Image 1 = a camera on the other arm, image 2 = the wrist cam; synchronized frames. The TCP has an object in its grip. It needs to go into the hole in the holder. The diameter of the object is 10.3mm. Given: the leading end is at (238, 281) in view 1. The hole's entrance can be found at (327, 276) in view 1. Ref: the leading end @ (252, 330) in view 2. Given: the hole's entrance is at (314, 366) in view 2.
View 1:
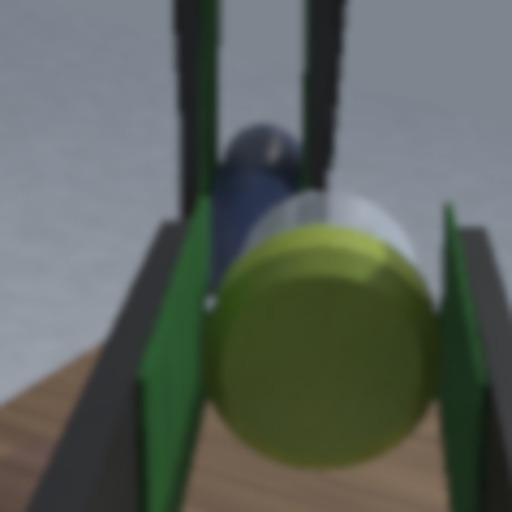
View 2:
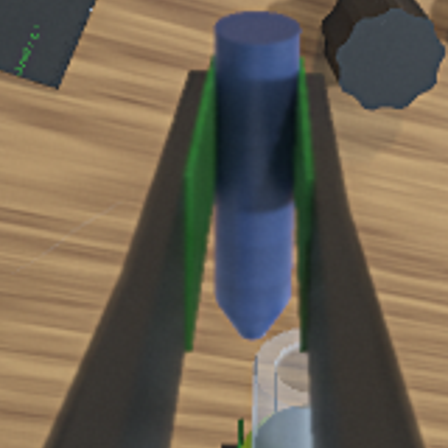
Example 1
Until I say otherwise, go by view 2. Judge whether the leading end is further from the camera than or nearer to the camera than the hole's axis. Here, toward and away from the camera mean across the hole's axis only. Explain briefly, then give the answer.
View 2: leading end at (252, 330), hole at (314, 366)
View 1: leading end at (238, 281), hole at (327, 276)
Let g be the gap along the axis, d the offset away from view 2's camera, and s the offset to the right in view 2
s ≈ -8.7 mm
In view 2 it looks 4.4 mm out along the axis: 0.76 g + 0.65 d + 0.02 s = 4.4
In view 1 it looks -1.0 mm out along the axis: 0.31 g - 0.95 d + 0.05 s = -1.0
Solving: g = 4.3 mm, d = 2.0 mm
Answer: Further

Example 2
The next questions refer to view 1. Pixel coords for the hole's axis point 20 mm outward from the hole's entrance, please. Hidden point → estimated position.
(330, 218)

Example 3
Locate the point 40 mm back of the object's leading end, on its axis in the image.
(261, 175)

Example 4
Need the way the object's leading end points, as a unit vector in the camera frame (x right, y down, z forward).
[0.06, 0.31, -0.95]

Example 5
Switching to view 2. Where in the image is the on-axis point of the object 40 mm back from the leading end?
(256, 68)

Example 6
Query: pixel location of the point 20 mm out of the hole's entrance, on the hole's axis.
(319, 244)

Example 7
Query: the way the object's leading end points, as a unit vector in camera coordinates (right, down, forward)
[-0.05, 0.91, 0.41]

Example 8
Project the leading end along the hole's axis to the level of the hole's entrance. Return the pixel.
(251, 355)

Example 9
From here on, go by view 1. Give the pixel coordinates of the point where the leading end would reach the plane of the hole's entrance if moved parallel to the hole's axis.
(235, 296)

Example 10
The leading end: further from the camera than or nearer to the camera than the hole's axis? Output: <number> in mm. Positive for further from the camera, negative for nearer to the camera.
3.2
